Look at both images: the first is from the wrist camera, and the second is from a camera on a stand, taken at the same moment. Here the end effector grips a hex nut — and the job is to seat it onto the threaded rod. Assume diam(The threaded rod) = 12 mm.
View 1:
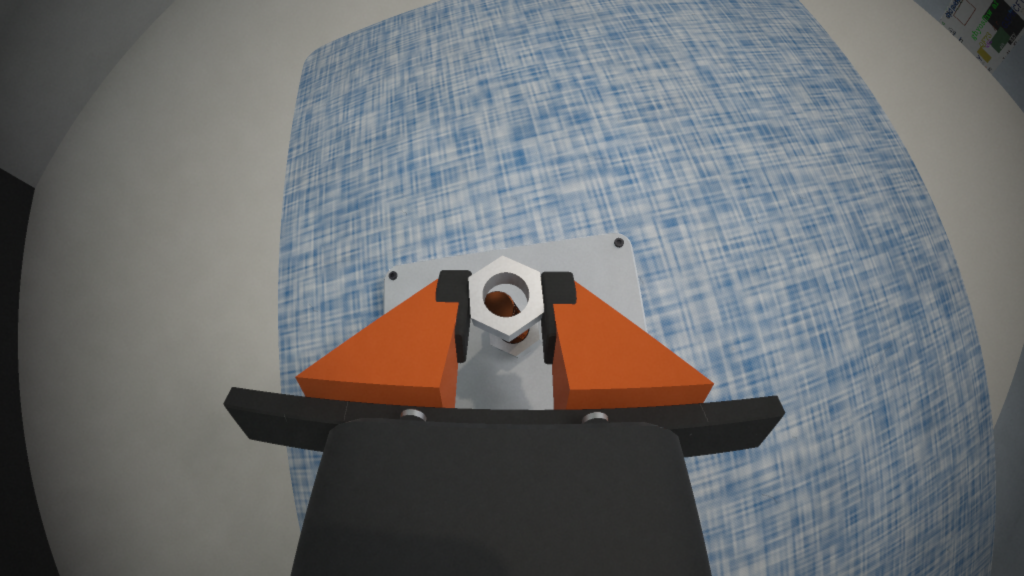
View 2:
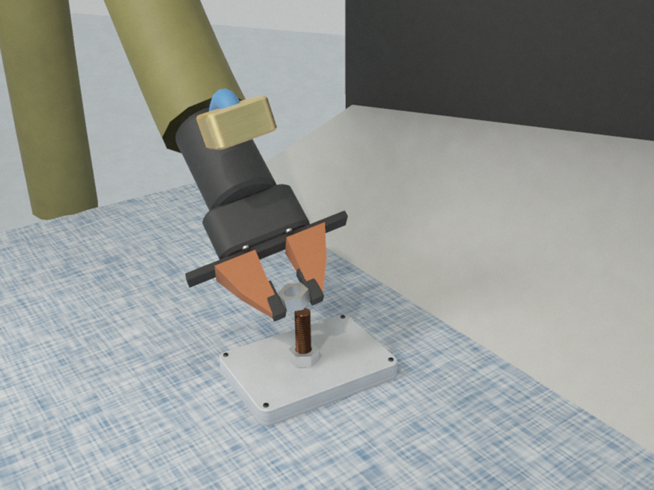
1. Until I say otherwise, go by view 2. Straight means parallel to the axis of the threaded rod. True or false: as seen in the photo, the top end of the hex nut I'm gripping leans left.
True

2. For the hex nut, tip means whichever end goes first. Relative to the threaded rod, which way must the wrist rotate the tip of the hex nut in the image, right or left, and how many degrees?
Left, 9.7 degrees

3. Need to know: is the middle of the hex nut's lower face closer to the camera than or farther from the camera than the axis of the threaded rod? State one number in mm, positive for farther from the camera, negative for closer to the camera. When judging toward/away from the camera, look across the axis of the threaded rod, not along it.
-1.0

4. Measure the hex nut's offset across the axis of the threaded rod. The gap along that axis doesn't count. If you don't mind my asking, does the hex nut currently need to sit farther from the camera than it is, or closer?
farther

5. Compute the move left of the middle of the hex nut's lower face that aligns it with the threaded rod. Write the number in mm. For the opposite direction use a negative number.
-4.6

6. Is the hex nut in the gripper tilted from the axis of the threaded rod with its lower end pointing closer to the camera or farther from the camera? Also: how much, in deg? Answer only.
farther, 5.0°

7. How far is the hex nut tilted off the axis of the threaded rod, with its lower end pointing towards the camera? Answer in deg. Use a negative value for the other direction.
-5.0
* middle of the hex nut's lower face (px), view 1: (505, 304)
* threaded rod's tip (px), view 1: (495, 308)
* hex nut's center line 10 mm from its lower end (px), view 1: (505, 294)
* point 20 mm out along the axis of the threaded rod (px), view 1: (480, 291)
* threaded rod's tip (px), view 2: (302, 311)
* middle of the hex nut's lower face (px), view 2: (295, 302)
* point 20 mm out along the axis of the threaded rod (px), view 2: (301, 287)
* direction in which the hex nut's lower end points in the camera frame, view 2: [0.18, 0.83, 0.53]
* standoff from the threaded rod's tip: 7.9 mm
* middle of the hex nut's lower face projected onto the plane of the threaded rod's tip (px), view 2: (295, 312)
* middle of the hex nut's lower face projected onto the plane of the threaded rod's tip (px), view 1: (510, 310)

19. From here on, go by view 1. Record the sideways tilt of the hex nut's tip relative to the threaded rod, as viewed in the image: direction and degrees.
Left, 10.9°

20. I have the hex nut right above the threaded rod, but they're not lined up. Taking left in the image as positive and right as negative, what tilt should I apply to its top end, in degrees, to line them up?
10.9°
